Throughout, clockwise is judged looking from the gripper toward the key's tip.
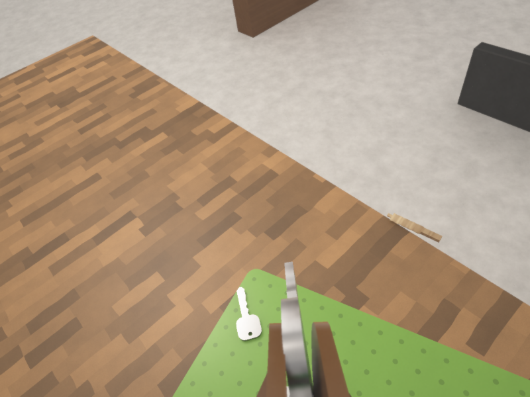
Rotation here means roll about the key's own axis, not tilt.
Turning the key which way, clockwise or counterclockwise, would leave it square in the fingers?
Clockwise
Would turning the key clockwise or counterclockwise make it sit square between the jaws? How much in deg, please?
7 degrees clockwise
